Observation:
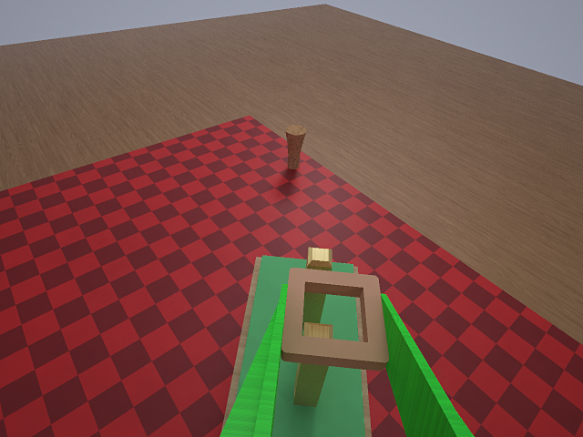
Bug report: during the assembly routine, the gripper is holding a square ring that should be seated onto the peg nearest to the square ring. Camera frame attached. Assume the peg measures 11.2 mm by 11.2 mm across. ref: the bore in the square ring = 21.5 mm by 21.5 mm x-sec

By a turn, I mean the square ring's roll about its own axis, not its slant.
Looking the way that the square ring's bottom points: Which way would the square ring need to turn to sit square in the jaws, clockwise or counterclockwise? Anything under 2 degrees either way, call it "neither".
neither
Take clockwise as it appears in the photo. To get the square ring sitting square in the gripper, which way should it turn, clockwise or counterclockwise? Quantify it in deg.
0.0 degrees
